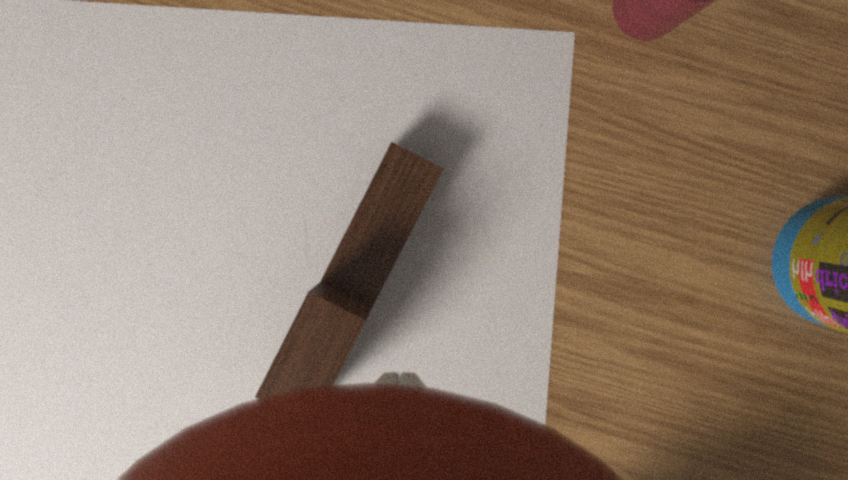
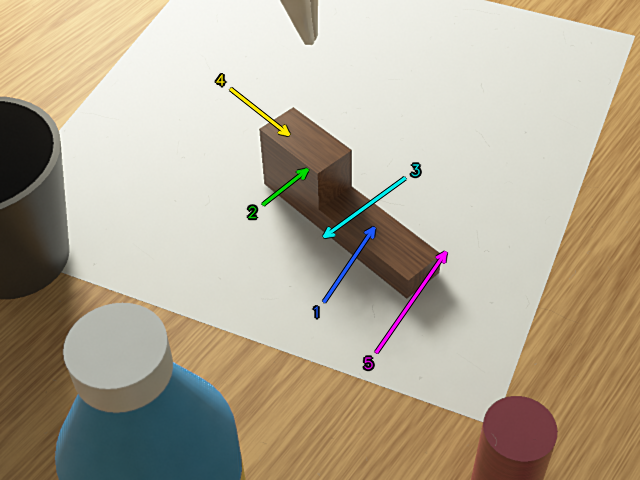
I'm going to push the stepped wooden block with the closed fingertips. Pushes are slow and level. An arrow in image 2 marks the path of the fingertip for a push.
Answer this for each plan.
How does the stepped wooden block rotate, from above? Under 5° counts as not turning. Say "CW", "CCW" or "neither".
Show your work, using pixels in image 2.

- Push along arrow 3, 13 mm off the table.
Center of mass: (330, 192)
Path: (404, 178) to (324, 236)
Looking along the push, its line passes 19 mm left of the center of mass.
Pushing on the left turns it clockwise.
Answer: CW
